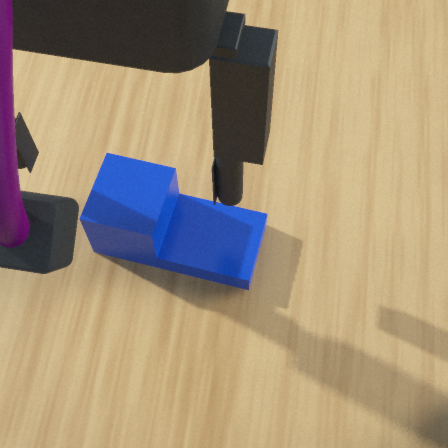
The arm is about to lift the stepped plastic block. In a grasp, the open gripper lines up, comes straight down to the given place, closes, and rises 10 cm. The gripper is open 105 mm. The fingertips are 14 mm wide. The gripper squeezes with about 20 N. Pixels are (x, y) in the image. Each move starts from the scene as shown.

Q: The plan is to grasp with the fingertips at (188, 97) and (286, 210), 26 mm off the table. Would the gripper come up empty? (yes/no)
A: yes

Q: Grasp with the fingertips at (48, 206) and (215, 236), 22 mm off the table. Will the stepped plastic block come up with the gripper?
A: Yes.

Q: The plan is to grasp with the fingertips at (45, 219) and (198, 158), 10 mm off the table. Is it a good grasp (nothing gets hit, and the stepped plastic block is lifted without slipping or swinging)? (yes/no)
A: no
